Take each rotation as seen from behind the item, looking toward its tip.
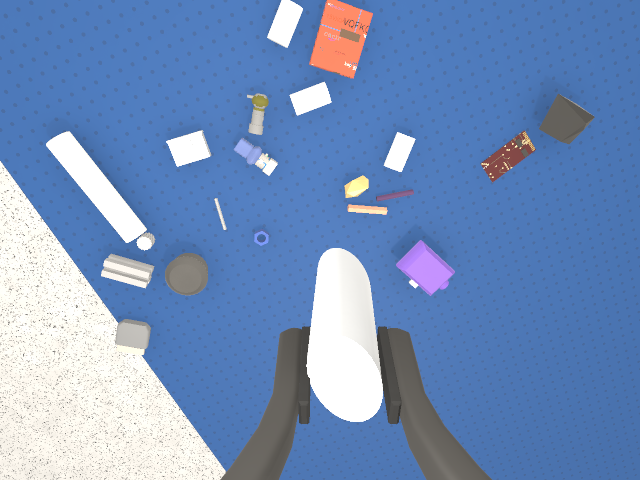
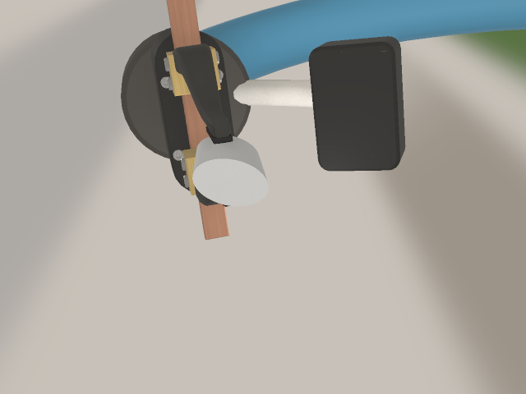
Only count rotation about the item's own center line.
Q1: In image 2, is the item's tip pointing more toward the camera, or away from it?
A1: Toward
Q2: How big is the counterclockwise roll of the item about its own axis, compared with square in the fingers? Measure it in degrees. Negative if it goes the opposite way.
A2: +20
